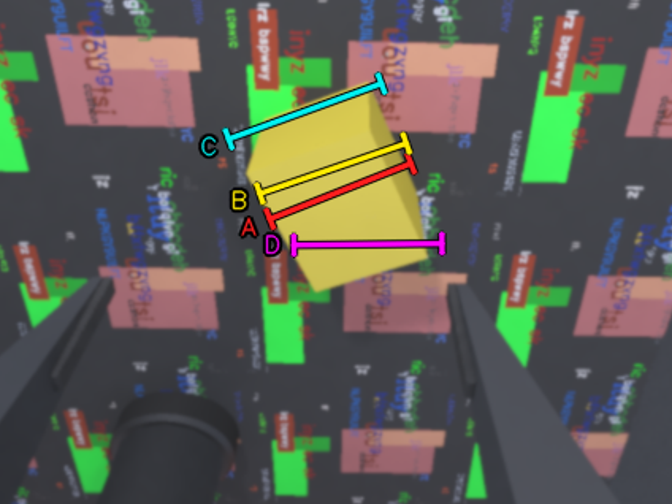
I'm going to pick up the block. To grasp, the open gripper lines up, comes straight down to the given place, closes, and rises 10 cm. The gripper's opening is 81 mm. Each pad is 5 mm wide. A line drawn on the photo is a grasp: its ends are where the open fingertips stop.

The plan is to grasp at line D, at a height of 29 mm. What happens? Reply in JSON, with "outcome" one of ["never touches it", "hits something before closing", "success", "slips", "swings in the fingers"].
{"outcome": "slips"}
